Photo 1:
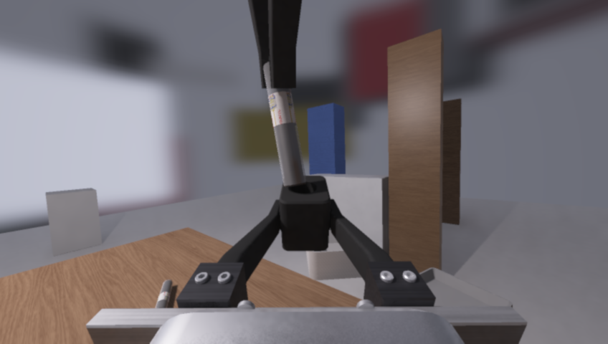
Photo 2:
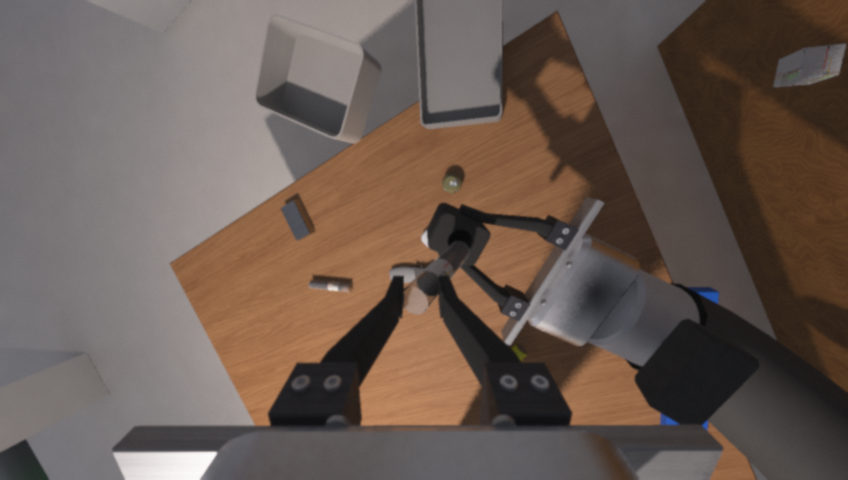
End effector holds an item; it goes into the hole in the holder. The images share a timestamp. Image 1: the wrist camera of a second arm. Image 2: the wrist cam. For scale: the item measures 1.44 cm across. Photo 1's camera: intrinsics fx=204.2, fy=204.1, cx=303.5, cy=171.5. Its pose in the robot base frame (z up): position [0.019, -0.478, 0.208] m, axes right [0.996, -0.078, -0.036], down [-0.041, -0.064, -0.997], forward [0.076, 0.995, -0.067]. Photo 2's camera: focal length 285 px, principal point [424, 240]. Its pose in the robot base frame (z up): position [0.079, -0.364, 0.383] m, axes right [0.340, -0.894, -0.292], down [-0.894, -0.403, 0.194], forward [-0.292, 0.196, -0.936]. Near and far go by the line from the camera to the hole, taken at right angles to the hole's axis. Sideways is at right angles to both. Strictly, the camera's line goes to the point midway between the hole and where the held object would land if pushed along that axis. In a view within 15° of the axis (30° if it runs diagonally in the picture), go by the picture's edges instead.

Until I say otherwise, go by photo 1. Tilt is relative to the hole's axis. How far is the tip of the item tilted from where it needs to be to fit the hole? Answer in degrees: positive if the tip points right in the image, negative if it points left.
+9°
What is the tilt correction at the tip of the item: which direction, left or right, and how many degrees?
Left, 9°
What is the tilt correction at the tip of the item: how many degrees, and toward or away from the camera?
22° away from the camera
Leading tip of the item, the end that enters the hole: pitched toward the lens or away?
Toward the lens
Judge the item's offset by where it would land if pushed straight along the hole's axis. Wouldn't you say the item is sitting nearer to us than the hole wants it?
Yes
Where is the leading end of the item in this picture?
[295, 185]
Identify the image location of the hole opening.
[303, 187]
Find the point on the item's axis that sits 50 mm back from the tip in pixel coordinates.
[281, 106]
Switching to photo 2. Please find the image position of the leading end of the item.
[460, 250]
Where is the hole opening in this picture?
[459, 241]
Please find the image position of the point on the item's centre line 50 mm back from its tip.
[433, 279]
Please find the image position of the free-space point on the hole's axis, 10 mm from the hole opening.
[461, 246]
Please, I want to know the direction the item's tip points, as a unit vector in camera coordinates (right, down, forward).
[0.40, -0.28, 0.87]
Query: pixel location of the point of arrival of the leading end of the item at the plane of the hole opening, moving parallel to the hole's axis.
[459, 249]
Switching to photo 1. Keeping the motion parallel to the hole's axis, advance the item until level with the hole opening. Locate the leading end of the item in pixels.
[295, 189]
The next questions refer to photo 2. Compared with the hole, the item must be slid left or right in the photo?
Right
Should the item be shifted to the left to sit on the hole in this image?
No
